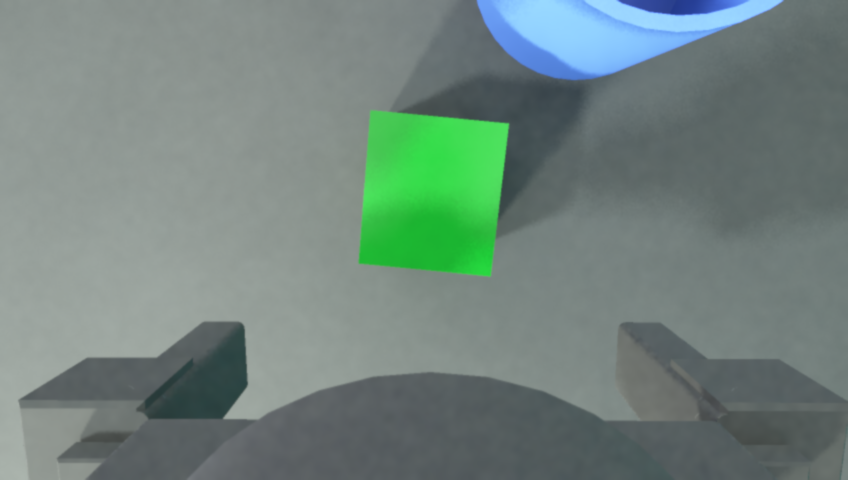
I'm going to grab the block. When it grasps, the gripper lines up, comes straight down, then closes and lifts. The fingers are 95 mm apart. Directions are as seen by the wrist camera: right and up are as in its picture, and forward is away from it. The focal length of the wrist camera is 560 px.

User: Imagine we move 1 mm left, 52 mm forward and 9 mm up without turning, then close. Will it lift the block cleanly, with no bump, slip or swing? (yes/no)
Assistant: no

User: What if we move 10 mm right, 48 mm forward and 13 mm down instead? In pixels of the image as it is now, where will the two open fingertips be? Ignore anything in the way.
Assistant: (320, 365) and (598, 365)

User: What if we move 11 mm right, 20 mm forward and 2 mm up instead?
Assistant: (306, 333) and (631, 334)
